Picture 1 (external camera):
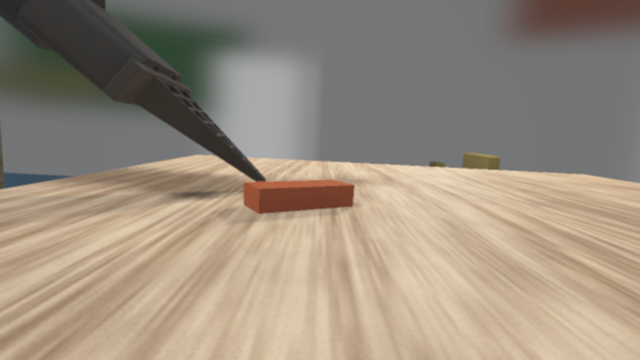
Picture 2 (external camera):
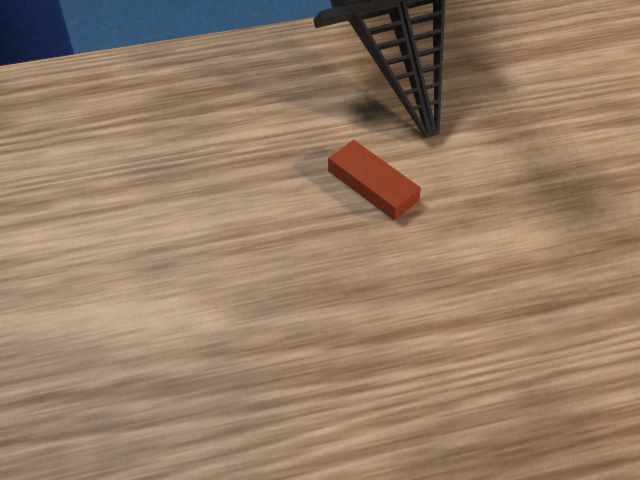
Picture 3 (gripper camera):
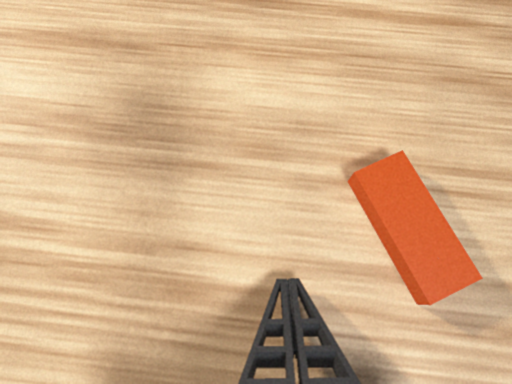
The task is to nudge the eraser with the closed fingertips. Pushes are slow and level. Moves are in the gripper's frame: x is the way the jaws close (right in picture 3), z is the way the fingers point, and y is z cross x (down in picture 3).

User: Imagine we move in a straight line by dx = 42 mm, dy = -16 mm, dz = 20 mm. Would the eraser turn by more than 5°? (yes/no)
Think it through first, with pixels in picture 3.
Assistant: The push goes from (287, 282) to (392, 213).
In picture 3, it goes mostly right.
The center of mass is at (409, 225).
The push's line passes above the center of mass.
Pushing right, above the center of mass, turns it clockwise.
Answer: yes

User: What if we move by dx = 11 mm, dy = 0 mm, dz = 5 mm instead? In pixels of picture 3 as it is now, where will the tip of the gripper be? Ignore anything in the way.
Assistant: (316, 271)
